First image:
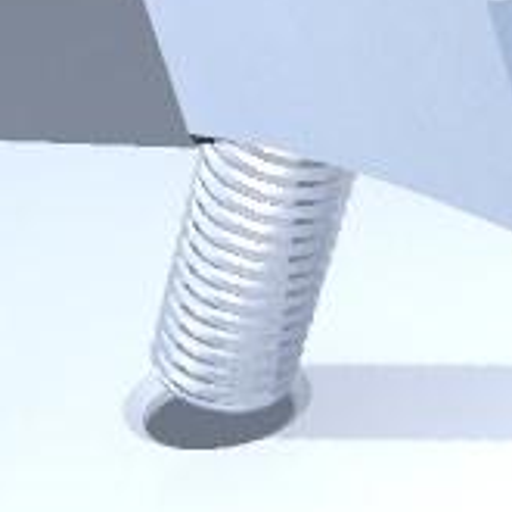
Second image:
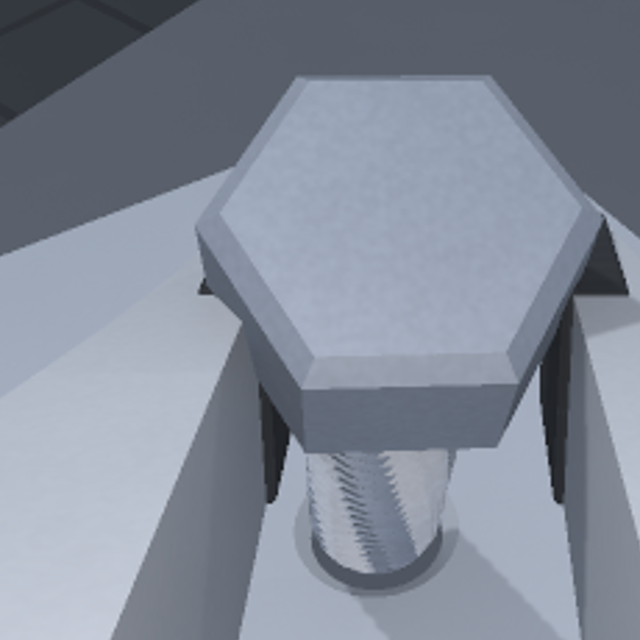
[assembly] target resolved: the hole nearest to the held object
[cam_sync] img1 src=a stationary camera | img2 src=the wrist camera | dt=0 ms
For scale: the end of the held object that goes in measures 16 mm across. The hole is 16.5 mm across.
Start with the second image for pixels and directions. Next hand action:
Swing the held object's upper end 2.5 degrees left and 21.0 degrees farther from the camera, pivoting on its tip. Shift the held object 1.5 mm farther from the camera. Then push it straight in.
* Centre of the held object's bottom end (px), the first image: x=222, y=366
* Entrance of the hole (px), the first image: x=218, y=399
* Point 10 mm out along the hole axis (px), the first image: x=208, y=321
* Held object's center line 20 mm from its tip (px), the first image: x=259, y=230
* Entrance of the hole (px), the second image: x=376, y=526
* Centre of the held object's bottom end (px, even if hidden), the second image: x=374, y=512
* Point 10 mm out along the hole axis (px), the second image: x=373, y=475
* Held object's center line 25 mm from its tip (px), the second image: x=381, y=442
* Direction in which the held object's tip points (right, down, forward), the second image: [-0.08, 0.43, 0.90]
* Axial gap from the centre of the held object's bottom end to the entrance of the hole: 4.8 mm
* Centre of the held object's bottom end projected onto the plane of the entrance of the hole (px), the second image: x=375, y=536
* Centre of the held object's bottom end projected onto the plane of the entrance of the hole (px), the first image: x=226, y=403
